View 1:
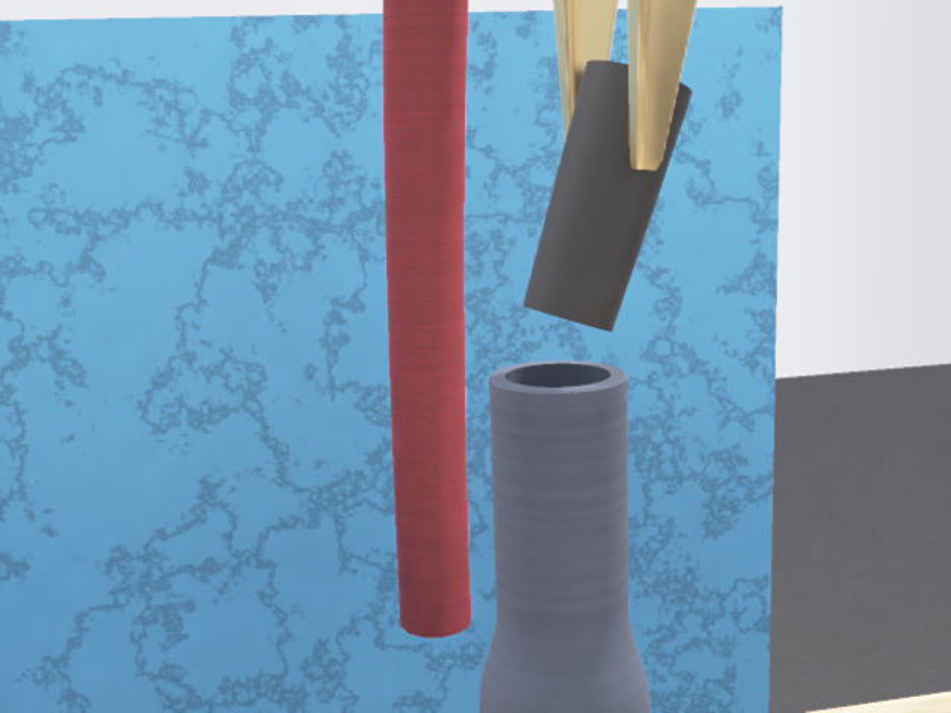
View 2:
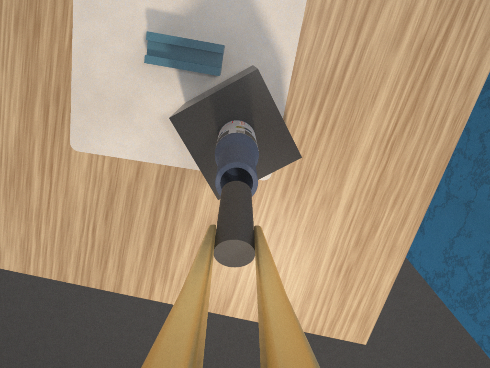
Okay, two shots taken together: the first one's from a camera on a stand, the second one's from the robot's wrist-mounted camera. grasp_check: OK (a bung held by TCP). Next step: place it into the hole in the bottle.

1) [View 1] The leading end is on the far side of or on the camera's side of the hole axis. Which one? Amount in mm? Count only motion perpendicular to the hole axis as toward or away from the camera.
1.0 mm to the far side
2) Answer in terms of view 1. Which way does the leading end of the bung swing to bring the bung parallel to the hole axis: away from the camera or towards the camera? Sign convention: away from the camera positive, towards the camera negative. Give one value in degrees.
9
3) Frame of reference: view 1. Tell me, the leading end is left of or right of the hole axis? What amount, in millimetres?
1.9 mm right
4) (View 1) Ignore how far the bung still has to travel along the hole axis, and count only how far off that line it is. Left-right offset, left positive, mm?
-1.9 mm
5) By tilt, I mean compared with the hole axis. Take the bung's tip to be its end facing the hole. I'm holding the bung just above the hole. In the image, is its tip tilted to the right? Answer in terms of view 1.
No
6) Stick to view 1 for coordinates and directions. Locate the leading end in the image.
[567, 319]
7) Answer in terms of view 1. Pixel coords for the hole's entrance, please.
[557, 374]
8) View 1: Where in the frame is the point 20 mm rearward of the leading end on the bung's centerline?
[598, 213]
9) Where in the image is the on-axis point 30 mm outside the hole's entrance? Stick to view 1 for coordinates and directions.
[554, 211]
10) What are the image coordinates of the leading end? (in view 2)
[236, 192]
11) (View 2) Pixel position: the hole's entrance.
[236, 183]
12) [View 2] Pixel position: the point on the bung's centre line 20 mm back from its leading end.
[235, 217]
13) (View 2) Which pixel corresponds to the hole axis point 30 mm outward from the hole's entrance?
[236, 202]
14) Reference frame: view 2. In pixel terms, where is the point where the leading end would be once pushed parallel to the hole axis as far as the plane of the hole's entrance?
[236, 186]
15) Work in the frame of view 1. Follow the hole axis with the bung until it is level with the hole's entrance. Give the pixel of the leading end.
[568, 373]
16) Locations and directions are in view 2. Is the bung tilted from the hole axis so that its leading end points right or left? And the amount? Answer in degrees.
1° right
